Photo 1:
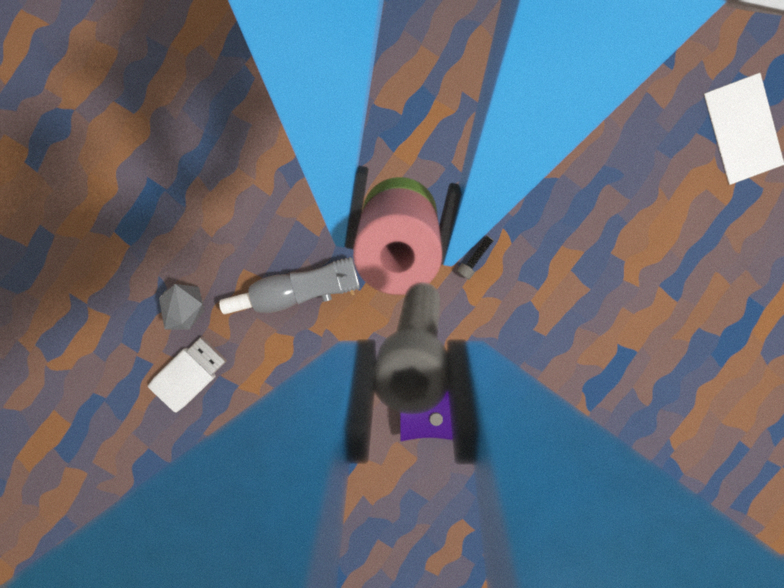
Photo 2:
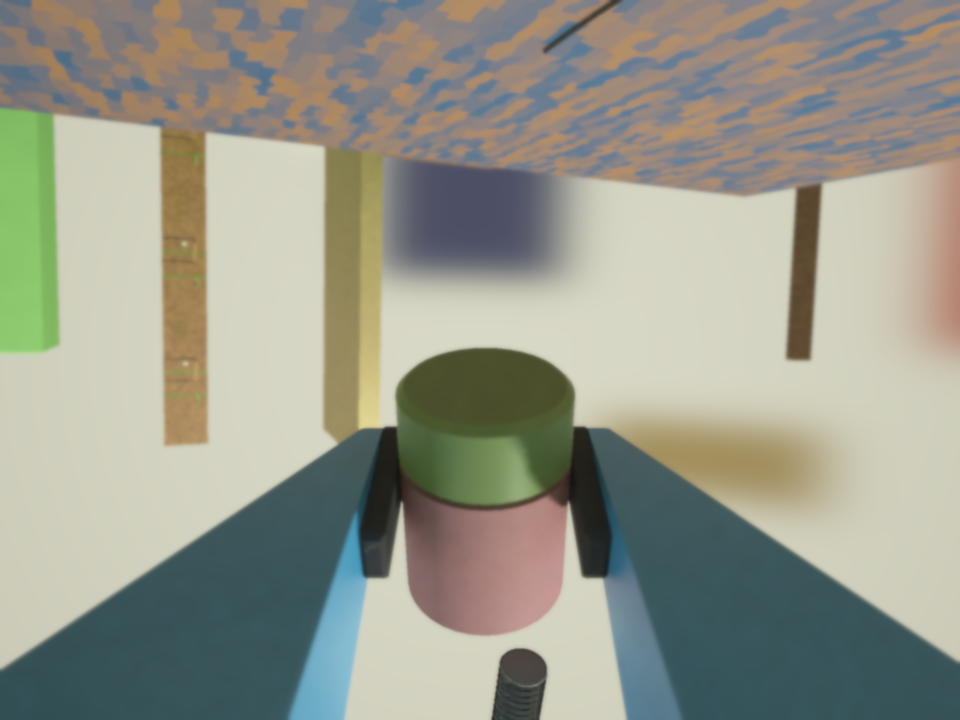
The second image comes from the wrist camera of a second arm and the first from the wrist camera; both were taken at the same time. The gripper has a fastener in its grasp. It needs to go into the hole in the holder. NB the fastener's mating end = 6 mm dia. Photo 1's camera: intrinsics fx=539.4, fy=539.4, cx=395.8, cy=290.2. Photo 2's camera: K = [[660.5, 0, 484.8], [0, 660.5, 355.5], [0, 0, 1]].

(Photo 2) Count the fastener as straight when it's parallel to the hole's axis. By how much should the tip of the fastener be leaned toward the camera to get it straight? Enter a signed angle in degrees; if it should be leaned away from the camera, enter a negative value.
5.8°
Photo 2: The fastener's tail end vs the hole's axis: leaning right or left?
left
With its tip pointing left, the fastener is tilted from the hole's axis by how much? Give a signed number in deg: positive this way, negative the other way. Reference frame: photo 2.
-5.5
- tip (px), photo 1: (422, 298)
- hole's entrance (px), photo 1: (397, 257)
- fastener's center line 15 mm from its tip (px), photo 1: (416, 339)
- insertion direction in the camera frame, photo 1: [0.02, -0.48, 0.87]
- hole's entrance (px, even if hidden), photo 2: (485, 575)
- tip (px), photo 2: (523, 665)
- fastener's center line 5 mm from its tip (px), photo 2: (518, 697)
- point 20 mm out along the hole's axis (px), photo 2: (485, 698)
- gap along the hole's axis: 14 mm
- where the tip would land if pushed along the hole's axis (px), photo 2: (527, 575)
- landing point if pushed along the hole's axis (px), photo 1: (421, 261)
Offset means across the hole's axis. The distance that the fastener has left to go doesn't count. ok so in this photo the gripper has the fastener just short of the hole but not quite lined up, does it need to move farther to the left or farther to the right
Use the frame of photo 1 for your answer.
farther to the left
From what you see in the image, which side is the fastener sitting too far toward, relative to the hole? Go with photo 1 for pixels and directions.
The right
